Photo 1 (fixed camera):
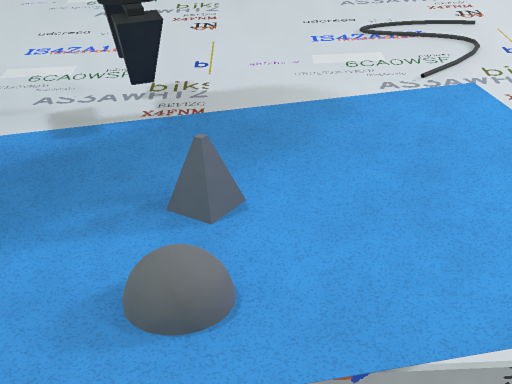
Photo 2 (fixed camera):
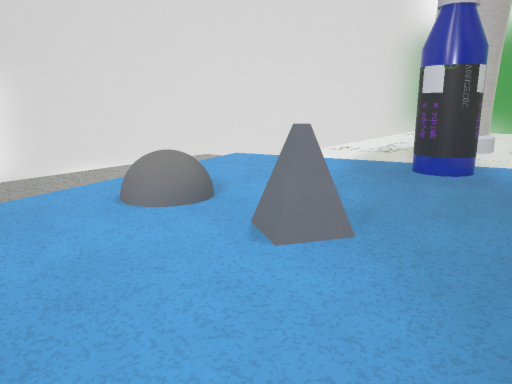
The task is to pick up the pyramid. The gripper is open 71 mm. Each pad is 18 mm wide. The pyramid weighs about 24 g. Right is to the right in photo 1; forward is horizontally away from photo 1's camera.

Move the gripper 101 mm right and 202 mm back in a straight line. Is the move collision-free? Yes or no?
No
